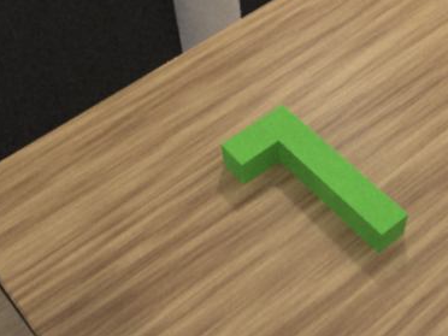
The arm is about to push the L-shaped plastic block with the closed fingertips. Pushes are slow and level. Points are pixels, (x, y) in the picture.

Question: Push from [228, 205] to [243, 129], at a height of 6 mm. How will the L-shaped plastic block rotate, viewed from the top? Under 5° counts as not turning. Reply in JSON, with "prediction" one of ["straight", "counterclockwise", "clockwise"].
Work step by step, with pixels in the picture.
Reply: In the picture, it goes mostly up.
The center of mass is at [311, 170]. Projected to the push's height, it's at [311, 175].
The push's line passes left of the center of mass.
Pushing up, left of the center of mass, turns it clockwise.
Answer: {"prediction": "clockwise"}
